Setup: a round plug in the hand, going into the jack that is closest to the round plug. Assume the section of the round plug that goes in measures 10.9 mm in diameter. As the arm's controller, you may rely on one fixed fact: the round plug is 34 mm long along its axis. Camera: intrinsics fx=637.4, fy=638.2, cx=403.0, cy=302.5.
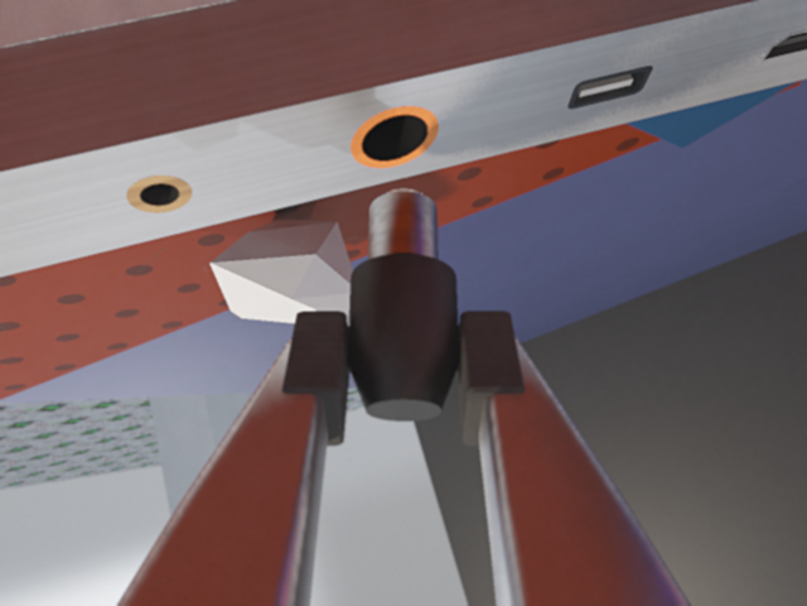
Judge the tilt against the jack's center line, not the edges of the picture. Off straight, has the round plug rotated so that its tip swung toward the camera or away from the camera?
Away from the camera

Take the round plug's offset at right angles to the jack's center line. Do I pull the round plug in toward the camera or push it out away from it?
Pull it in toward the camera, 3 mm.

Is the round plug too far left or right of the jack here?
left

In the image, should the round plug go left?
No

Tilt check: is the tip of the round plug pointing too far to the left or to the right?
right

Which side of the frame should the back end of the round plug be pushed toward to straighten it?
Right
